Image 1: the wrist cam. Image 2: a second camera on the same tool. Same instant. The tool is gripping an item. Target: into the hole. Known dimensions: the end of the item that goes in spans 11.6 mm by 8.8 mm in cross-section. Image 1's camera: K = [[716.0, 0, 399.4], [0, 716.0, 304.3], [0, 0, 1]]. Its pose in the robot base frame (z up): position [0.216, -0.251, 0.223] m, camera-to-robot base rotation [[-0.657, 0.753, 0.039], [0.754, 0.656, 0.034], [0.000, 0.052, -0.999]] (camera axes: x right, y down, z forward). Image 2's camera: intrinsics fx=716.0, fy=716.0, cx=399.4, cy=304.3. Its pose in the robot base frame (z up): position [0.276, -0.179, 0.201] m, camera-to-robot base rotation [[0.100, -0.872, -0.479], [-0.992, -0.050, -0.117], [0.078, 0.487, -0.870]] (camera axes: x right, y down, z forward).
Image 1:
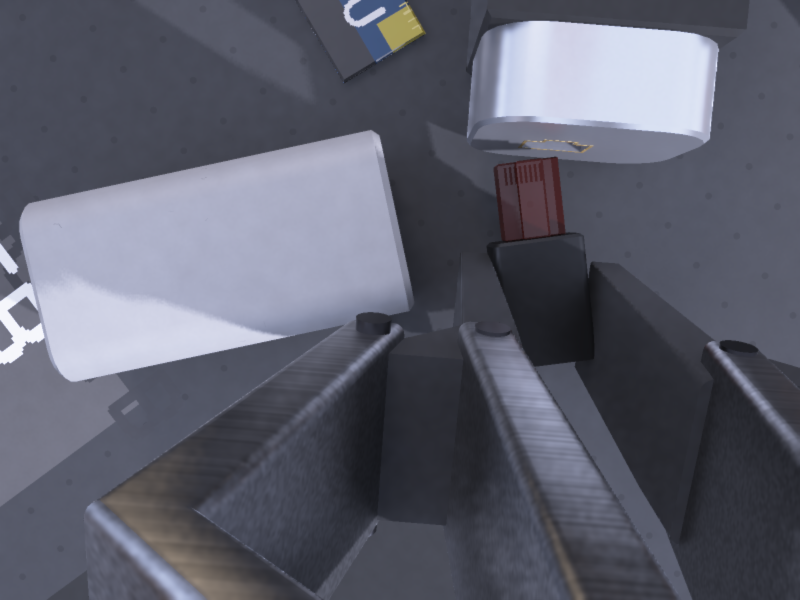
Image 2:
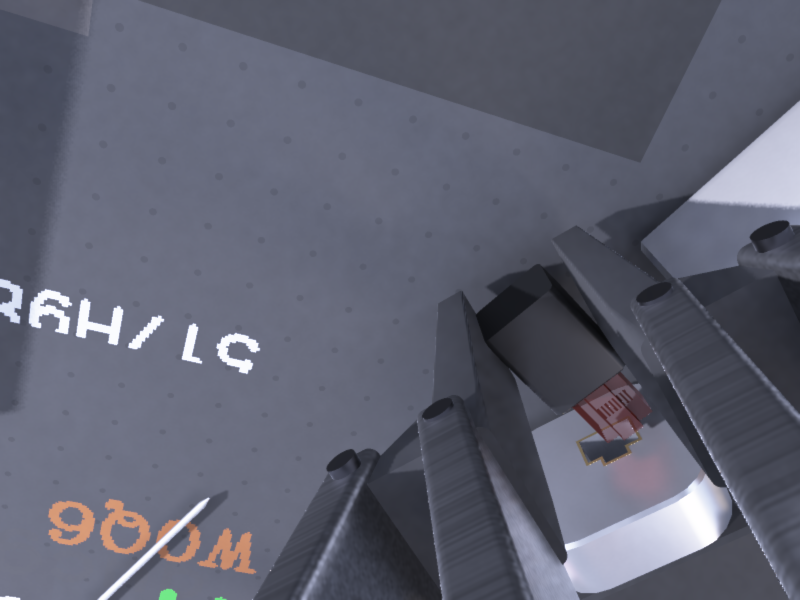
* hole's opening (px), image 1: (554, 146)
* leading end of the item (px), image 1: (524, 161)
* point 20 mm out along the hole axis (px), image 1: (545, 248)
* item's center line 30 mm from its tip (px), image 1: (541, 312)
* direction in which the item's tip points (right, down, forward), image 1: [-0.13, -0.98, -0.11]
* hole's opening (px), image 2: (608, 440)
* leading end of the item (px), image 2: (625, 419)
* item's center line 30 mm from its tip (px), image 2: (540, 331)
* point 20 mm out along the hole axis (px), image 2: (571, 378)
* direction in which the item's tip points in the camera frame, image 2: [0.68, 0.64, 0.35]
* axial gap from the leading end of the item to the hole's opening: 3.4 mm
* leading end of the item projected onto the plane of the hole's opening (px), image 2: (631, 429)
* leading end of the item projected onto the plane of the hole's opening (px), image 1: (526, 144)

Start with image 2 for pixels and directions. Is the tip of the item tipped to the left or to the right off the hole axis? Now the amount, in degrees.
right, 12°

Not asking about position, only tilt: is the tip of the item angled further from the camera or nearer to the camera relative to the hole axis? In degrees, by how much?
nearer, 4°

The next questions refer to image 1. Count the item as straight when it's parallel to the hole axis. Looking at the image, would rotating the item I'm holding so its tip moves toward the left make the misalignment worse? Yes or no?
Yes

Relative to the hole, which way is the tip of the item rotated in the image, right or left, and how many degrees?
Left, 11 degrees
